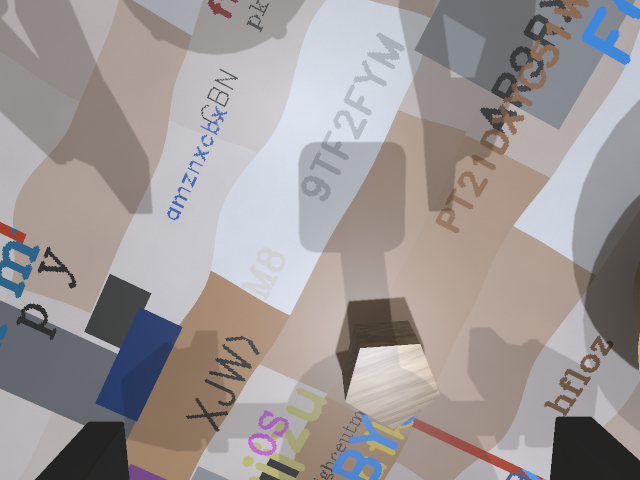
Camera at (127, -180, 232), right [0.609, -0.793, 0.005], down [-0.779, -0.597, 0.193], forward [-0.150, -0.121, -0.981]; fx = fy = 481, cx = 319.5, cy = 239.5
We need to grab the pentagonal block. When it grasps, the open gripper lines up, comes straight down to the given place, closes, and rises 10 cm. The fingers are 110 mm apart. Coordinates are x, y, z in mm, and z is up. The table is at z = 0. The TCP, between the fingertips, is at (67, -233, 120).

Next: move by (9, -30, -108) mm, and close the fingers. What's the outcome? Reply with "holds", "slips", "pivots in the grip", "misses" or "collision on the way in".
holds
